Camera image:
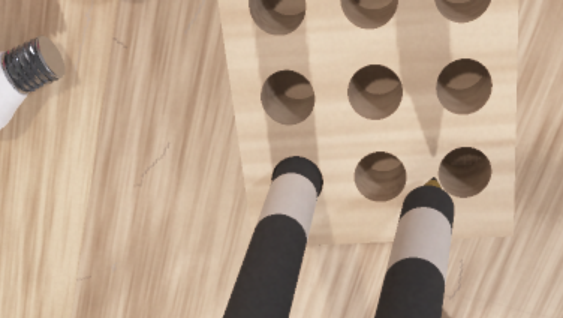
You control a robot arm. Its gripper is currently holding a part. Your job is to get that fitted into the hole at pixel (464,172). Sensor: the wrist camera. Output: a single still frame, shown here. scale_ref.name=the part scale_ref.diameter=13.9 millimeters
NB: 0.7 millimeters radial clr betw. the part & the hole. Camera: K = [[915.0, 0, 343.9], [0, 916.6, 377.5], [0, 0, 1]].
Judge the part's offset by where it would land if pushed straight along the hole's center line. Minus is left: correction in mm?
8.8 mm
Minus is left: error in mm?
-8.8 mm
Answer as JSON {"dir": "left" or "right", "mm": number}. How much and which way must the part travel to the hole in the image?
{"dir": "right", "mm": 8.8}
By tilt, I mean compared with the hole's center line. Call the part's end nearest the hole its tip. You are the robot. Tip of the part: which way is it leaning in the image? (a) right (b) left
a
